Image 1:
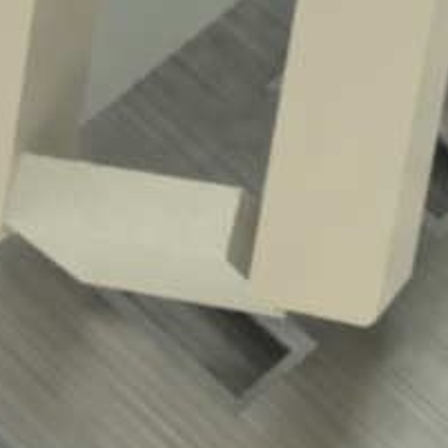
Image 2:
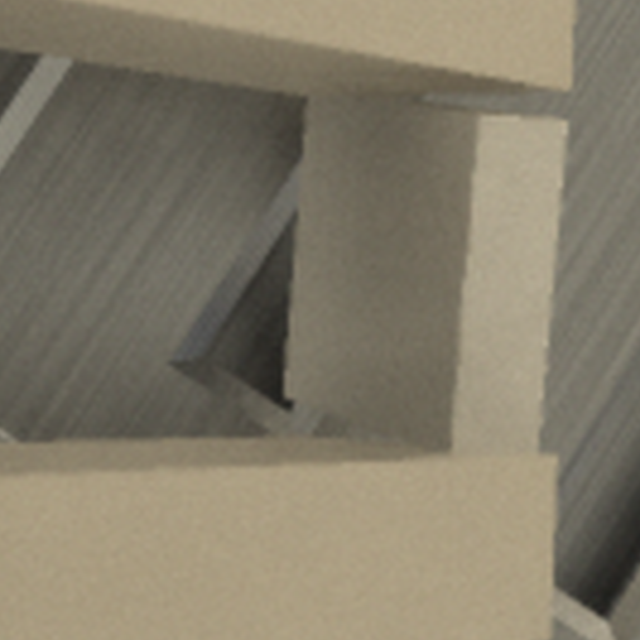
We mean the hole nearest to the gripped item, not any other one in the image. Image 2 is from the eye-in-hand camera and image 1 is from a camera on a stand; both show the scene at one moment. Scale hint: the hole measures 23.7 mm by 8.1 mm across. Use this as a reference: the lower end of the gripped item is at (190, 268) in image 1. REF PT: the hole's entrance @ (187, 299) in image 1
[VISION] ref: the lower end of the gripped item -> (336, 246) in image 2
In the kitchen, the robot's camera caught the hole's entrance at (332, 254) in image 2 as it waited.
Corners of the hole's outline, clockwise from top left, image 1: (85, 255), (141, 209), (292, 345), (236, 394)
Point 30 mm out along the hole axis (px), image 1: (161, 152)
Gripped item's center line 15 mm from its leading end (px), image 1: (148, 230)
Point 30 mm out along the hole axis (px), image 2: (433, 247)
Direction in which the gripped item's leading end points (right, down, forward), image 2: [-0.48, -0.12, 0.87]
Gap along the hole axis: 5.5 mm
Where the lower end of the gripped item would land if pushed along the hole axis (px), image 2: (320, 247)
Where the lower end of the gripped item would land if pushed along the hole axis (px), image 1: (194, 293)
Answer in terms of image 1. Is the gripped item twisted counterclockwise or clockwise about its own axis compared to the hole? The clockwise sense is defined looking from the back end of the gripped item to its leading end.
Counterclockwise
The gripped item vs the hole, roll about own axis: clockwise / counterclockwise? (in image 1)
Counterclockwise
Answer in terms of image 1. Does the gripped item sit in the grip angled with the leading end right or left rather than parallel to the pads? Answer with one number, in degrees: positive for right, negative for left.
+7
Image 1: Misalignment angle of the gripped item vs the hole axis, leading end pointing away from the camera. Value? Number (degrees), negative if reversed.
+11
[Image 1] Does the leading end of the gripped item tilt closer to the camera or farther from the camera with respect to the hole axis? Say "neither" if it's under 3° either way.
Farther
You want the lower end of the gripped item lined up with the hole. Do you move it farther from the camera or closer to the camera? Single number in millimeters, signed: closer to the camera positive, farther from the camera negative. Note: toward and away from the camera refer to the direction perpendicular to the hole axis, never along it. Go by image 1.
+0.7
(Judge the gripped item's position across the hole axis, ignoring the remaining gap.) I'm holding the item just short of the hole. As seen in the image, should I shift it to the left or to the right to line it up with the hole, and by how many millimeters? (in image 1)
To the left, 0.8 mm
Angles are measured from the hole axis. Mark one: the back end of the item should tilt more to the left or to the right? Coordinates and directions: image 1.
right
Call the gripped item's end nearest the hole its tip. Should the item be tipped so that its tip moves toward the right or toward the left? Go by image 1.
Its tip should move toward the left.
